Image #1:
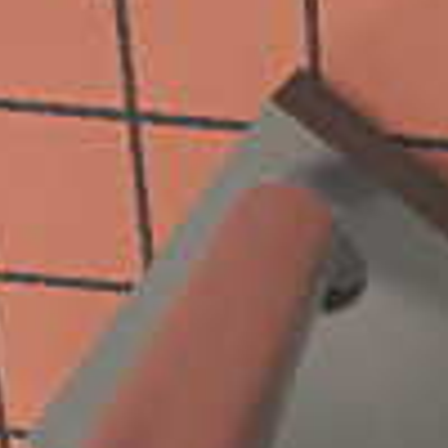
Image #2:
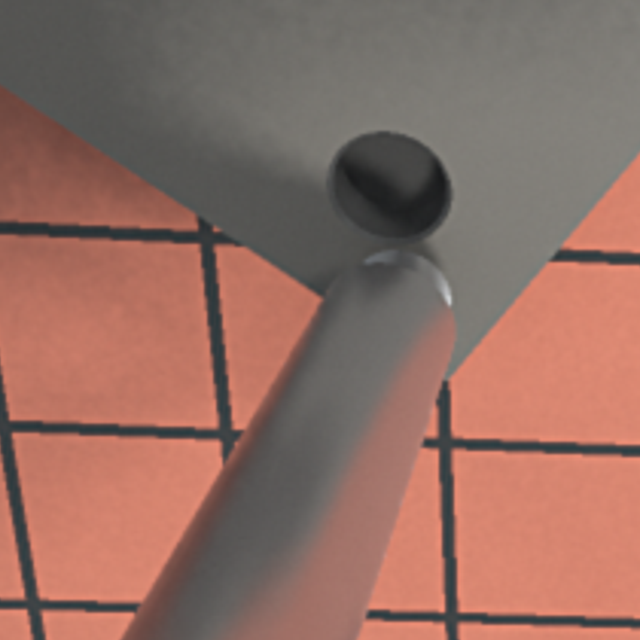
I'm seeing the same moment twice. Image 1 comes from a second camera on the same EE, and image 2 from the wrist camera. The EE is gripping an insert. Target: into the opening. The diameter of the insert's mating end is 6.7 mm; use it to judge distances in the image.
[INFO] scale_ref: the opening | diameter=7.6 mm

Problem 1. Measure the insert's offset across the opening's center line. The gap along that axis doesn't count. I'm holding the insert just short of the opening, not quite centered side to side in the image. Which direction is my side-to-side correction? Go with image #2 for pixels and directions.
Leftward.
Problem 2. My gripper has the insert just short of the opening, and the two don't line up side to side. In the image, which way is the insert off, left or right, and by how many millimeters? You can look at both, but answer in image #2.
Right, 2.4 mm
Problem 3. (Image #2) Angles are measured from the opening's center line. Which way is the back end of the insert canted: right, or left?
It's canted left.
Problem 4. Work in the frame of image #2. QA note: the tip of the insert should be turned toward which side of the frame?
Left
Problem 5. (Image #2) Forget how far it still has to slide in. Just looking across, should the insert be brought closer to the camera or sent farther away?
closer
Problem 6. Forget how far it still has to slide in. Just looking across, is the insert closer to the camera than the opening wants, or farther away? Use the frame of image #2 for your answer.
farther away
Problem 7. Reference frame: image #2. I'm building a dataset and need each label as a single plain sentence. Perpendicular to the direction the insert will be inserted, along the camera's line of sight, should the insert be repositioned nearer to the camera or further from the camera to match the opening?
It should be repositioned nearer to the camera.
